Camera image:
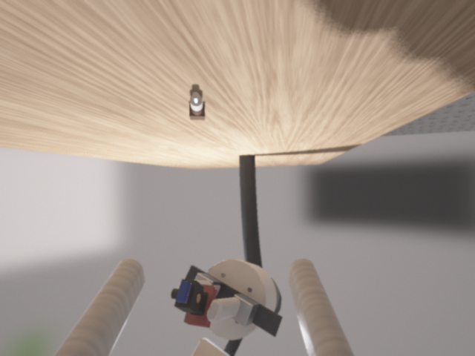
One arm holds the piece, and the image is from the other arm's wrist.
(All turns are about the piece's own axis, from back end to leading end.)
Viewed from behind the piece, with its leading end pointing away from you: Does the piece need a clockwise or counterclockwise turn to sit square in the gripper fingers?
Counterclockwise

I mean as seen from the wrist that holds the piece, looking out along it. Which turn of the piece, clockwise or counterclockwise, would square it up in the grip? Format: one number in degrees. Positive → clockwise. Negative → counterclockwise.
-21
